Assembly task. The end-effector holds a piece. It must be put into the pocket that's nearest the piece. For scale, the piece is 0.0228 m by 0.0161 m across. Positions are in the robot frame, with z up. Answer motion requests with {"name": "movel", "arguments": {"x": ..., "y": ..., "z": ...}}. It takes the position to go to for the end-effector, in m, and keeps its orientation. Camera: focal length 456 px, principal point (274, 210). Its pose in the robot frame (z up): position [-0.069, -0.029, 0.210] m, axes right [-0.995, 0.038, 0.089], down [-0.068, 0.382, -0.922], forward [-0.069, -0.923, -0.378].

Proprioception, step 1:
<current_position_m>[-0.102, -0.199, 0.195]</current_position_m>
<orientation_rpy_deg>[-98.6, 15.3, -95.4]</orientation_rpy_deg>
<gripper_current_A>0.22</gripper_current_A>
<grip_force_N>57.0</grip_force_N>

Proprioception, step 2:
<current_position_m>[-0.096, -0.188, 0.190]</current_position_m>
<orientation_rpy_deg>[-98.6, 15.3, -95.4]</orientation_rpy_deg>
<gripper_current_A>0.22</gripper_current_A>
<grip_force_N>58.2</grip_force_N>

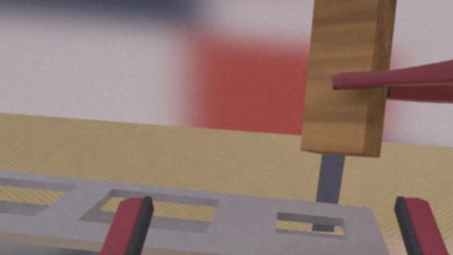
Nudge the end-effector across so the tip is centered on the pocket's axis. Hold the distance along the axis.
{"name": "movel", "arguments": {"x": -0.089, "y": -0.188, "z": 0.190}}

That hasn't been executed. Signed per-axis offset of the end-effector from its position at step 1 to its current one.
[0.006, 0.011, -0.005]
